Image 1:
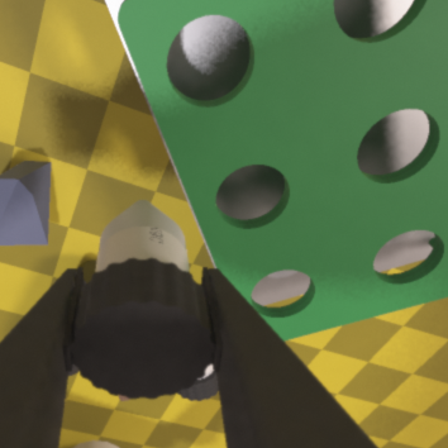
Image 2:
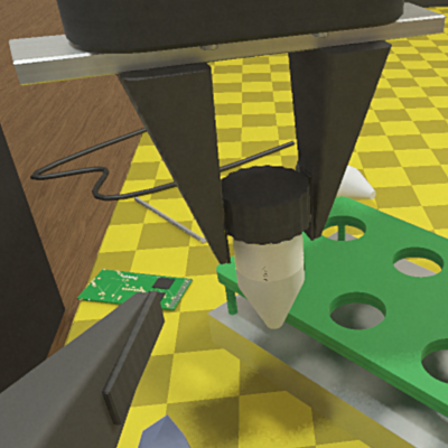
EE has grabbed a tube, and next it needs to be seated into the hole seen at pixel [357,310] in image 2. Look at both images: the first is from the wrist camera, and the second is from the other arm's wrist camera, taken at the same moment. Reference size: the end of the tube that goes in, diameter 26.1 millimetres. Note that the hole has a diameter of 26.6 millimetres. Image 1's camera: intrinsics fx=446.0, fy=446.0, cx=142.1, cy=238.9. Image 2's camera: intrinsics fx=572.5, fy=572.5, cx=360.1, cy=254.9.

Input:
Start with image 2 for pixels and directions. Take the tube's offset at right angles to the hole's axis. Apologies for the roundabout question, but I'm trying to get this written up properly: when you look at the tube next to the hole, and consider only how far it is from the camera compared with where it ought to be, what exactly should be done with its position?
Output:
Move it farther from the camera

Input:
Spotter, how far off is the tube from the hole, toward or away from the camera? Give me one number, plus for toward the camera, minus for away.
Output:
+16.4 mm

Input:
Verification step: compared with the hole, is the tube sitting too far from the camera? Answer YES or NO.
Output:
NO

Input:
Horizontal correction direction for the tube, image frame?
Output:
right

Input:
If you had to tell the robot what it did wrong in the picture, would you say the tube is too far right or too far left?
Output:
I'd say it's too far left.
